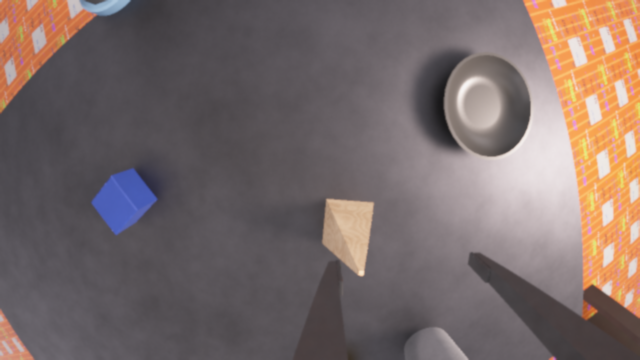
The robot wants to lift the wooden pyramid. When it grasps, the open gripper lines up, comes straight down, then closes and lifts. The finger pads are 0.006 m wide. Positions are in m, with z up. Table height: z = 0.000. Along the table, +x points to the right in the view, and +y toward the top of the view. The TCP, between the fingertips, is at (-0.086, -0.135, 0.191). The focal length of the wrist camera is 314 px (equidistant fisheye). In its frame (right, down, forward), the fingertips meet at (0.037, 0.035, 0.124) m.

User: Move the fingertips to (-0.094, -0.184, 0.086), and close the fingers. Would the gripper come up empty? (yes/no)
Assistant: no
